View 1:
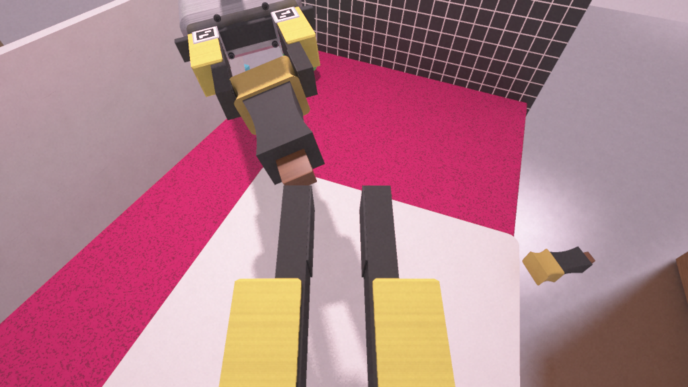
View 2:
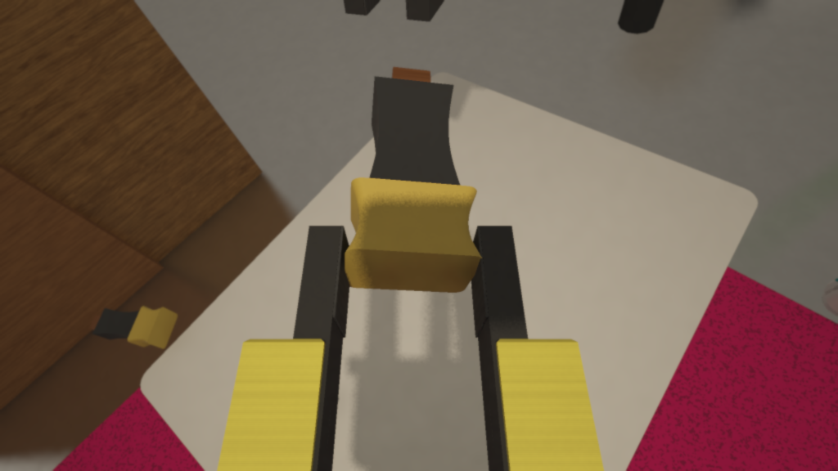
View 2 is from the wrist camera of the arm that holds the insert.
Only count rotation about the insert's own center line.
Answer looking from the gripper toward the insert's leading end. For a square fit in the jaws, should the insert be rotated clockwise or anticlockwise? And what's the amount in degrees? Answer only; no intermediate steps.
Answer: anticlockwise, 8°
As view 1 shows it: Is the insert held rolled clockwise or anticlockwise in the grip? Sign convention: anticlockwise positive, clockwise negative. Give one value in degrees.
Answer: 8
